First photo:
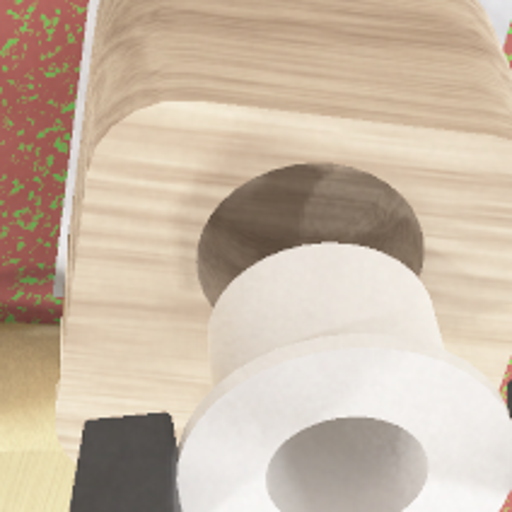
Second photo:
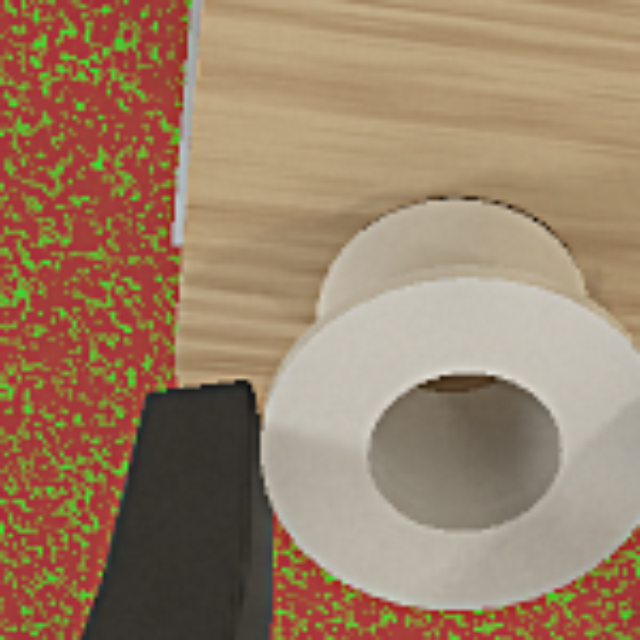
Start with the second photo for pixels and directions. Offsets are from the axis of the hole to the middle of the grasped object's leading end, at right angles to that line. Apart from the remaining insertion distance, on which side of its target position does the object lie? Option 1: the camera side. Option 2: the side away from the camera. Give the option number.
1
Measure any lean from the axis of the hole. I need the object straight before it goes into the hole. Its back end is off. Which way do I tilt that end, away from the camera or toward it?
Away from the camera.
